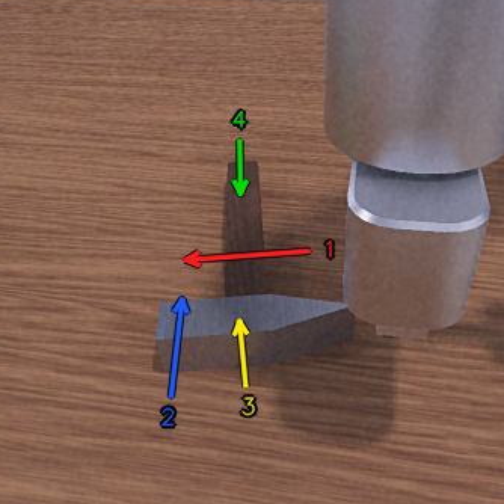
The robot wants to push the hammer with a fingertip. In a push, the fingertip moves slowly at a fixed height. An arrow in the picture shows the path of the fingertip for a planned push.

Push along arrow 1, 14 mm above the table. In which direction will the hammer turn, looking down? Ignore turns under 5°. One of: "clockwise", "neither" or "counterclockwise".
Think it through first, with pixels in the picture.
The push goes from (308, 251) to (186, 259).
In the picture, it goes mostly left.
The center of mass is at (241, 319).
The push's line passes above the center of mass.
Pushing left, above the center of mass, turns it counterclockwise.
Answer: counterclockwise
